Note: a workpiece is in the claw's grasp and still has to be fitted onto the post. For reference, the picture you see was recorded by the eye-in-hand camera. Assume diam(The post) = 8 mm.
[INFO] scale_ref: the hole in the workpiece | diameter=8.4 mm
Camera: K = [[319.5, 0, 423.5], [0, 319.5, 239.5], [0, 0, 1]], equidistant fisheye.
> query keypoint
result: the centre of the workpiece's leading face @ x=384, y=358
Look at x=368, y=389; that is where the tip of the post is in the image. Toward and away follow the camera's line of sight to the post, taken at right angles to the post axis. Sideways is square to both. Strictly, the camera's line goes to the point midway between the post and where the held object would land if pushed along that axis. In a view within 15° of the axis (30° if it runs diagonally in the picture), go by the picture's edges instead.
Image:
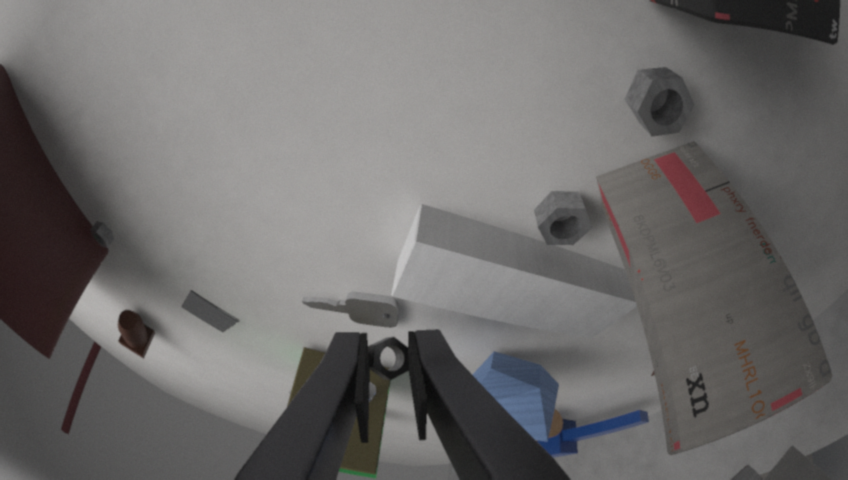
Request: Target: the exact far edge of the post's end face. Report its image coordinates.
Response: x=371, y=382
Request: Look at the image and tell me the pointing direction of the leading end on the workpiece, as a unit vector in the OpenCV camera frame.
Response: [-0.49, 0.33, 0.81]
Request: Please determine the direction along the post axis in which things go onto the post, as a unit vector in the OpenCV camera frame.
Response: [-0.27, 0.64, 0.72]
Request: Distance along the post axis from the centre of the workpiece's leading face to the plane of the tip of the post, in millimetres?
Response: 49 mm
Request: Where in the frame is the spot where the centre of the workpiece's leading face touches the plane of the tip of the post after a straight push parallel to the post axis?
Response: x=368, y=390
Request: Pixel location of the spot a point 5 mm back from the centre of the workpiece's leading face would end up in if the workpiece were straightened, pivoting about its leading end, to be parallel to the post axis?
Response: x=386, y=353
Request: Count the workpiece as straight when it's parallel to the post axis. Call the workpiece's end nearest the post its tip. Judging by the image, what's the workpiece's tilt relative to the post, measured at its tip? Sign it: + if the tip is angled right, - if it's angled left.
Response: -20°
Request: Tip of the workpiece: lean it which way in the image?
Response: Right
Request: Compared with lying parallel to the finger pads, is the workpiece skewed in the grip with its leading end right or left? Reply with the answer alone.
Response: left
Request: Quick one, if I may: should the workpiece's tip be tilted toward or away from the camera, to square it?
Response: Toward
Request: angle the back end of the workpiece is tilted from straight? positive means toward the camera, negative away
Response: +11°
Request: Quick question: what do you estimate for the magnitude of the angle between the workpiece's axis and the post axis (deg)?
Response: 23°
